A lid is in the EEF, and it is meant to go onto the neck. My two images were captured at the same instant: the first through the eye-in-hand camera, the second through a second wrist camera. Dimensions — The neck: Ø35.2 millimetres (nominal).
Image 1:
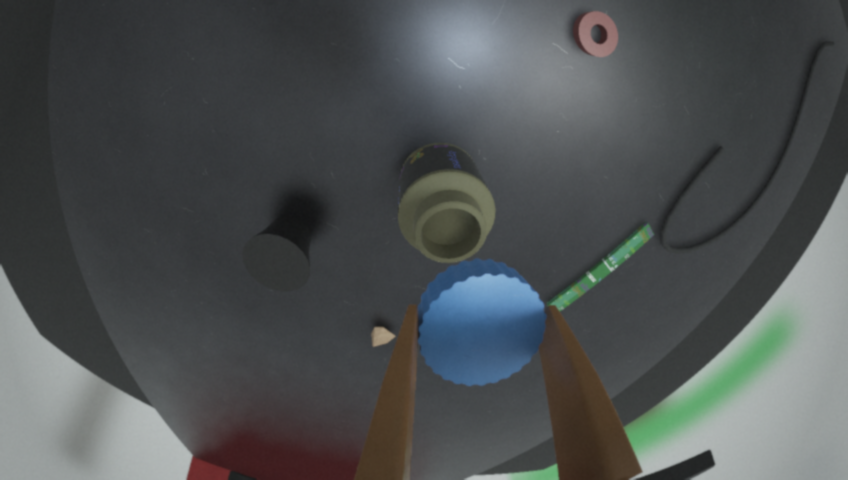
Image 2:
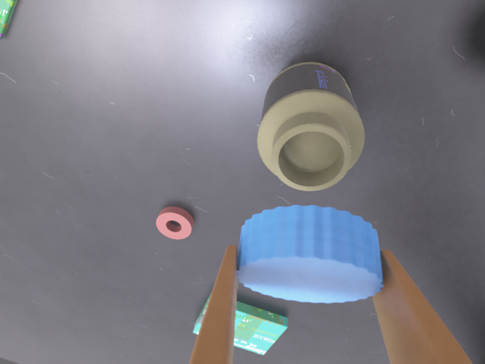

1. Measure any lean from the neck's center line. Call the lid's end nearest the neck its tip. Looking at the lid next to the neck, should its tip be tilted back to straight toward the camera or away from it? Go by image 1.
Its tip should be tilted back toward the camera.
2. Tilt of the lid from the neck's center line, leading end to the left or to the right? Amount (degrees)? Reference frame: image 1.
4.8 degrees left
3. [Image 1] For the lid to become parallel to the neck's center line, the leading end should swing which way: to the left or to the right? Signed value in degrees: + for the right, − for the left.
4.8
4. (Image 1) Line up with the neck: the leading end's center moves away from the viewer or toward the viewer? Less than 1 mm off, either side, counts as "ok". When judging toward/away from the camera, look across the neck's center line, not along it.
toward
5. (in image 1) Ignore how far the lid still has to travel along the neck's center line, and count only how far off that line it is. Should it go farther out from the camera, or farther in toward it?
Farther in toward the camera, 1.8 mm.
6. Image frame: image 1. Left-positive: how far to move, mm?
3.0 mm
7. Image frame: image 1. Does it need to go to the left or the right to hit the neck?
left
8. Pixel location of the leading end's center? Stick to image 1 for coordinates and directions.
[476, 314]
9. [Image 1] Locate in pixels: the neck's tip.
[451, 234]
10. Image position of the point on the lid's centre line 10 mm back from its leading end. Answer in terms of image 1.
[482, 328]
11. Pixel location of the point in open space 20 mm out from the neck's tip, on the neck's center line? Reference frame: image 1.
[456, 261]
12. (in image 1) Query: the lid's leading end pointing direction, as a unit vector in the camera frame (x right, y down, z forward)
[-0.05, -0.25, 0.97]
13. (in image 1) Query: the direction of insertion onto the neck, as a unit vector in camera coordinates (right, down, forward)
[-0.05, -0.58, 0.82]
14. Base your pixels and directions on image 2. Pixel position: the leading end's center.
[306, 238]
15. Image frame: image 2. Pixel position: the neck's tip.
[310, 160]
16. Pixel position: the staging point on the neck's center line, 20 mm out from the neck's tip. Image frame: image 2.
[312, 187]
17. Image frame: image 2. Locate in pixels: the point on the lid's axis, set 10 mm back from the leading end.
[306, 268]
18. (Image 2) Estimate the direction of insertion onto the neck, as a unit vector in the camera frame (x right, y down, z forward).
[0.13, -0.57, 0.81]
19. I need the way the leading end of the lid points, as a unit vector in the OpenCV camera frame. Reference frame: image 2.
[0.12, -0.82, 0.56]
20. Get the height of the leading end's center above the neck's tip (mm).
49.0
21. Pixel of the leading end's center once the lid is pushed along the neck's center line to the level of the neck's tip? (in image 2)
[303, 157]
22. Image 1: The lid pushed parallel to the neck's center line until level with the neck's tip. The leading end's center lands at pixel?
[458, 236]
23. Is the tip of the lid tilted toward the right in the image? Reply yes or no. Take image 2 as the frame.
yes
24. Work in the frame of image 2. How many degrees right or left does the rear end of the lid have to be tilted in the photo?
3.2° right.
